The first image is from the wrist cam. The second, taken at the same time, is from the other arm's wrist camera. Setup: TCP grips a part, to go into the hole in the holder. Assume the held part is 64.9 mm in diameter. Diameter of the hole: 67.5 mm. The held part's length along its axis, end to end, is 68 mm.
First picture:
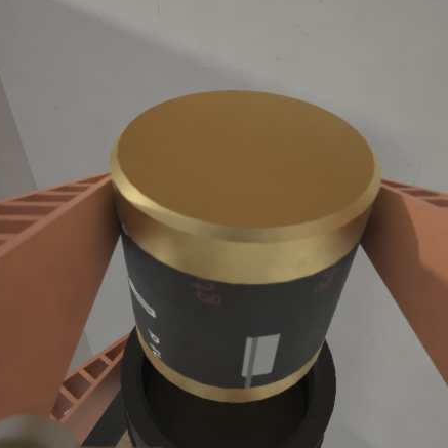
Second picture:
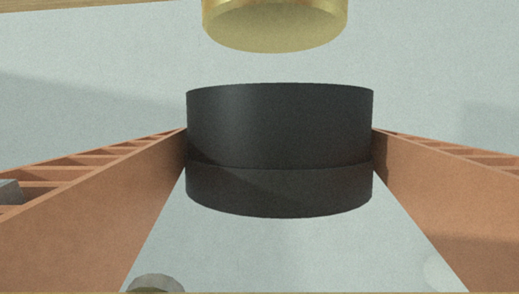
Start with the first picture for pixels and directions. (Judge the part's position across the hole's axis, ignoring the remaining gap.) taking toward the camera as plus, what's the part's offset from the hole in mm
-2.6 mm
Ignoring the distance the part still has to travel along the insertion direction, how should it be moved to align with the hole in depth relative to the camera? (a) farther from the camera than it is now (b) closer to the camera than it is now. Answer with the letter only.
b
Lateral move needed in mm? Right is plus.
0.7 mm
